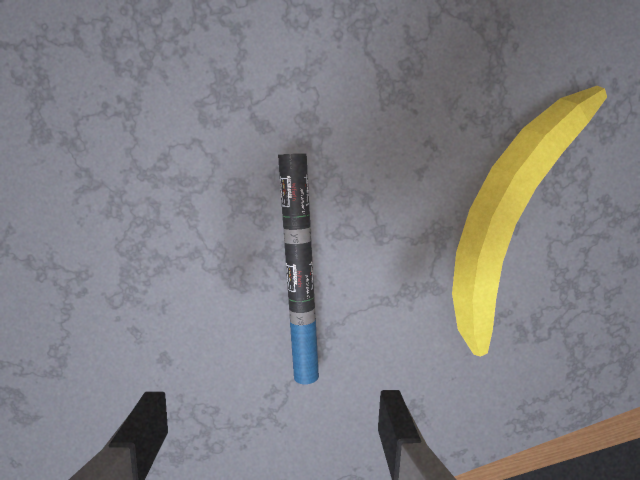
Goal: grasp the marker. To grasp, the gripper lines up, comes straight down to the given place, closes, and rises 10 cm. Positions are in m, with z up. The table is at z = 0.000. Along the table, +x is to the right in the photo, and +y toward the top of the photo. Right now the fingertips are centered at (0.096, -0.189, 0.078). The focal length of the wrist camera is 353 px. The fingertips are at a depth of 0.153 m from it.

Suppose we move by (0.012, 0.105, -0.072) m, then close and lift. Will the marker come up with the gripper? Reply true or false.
true

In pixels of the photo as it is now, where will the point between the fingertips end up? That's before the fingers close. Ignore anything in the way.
(300, 162)

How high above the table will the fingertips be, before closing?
0.007 m

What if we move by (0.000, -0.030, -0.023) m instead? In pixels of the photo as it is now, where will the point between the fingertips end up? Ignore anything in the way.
(279, 431)

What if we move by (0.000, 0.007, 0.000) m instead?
(274, 398)

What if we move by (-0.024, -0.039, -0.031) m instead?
(236, 436)

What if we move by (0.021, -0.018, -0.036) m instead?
(319, 392)

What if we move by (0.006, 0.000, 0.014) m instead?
(288, 435)

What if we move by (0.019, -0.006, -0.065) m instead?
(314, 345)
